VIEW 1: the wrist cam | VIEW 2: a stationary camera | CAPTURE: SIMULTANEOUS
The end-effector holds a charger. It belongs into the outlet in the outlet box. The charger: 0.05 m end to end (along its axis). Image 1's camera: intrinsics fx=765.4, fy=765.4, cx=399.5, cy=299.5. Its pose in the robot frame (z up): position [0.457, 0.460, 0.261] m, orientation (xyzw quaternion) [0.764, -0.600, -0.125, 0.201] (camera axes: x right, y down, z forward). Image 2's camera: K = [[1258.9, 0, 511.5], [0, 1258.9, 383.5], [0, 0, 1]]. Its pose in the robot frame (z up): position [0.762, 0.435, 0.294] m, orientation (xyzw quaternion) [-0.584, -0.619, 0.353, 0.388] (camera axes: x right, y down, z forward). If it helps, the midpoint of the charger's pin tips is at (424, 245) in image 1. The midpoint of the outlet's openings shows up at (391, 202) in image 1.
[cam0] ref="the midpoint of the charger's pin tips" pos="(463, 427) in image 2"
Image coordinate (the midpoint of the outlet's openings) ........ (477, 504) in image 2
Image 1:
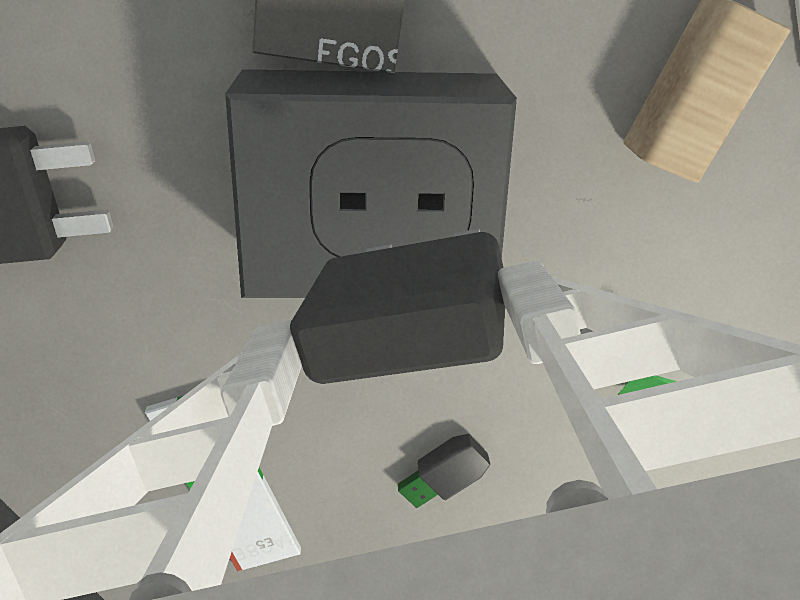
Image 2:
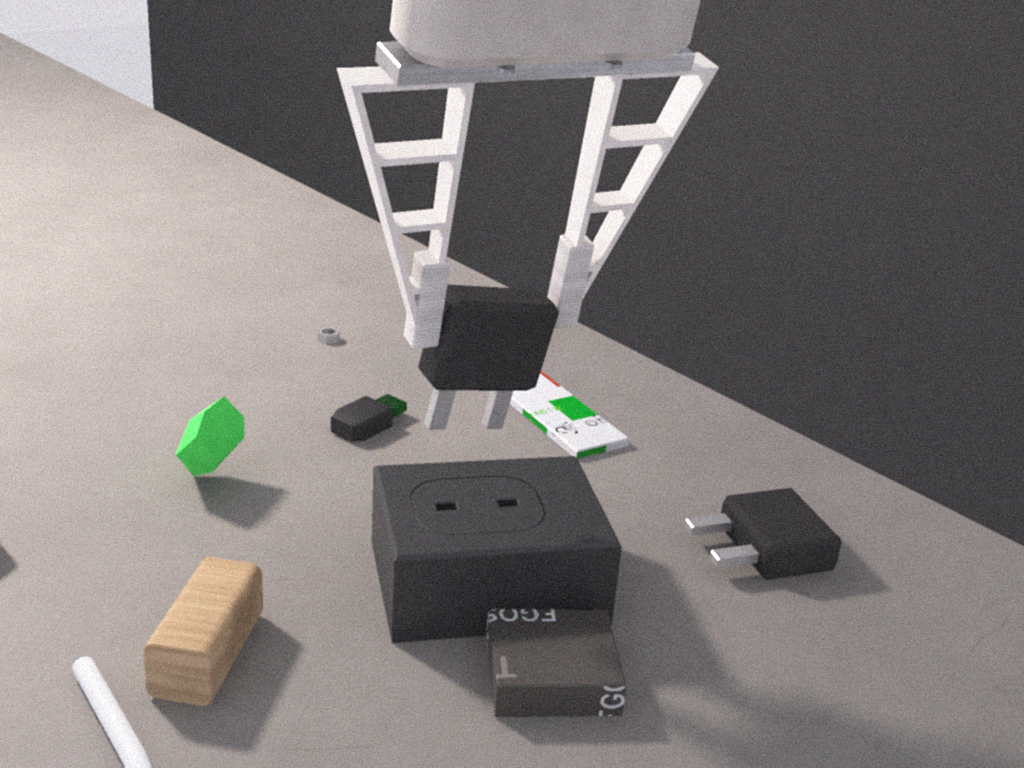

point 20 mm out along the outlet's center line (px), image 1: (394, 228)
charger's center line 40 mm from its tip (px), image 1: (400, 319)
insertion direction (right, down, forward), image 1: [-0.05, -0.46, 0.89]
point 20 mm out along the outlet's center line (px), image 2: (480, 454)
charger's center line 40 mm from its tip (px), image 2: (493, 321)
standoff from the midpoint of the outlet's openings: 31 mm
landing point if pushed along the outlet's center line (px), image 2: (458, 505)
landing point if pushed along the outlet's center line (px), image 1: (415, 201)

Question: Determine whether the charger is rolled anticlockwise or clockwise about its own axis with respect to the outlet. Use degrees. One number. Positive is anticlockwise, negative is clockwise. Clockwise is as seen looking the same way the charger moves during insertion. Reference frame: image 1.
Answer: 15.4

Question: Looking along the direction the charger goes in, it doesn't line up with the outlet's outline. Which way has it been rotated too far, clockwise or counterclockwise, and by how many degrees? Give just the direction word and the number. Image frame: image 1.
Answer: counterclockwise 15.4

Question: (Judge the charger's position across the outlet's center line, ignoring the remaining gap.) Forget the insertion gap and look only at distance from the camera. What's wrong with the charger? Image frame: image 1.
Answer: Too far from the camera.

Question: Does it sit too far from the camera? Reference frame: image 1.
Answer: Yes.

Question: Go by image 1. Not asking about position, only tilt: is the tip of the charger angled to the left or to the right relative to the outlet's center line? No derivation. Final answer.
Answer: right

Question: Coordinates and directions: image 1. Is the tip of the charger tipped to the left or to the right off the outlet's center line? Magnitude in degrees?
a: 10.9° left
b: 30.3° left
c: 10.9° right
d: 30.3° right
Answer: c

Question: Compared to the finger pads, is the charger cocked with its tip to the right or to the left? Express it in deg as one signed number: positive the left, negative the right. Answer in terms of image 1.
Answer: -10.4

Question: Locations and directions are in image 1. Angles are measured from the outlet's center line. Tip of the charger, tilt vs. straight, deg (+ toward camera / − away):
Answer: -3.0°

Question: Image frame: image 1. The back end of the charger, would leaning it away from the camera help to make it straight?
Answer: Yes
